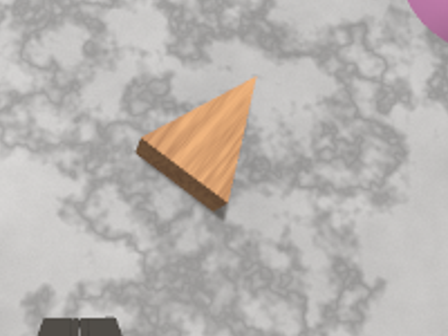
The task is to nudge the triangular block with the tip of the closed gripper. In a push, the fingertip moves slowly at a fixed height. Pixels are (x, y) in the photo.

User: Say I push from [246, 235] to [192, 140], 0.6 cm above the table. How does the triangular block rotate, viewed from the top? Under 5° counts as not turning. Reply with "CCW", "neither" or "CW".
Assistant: CW
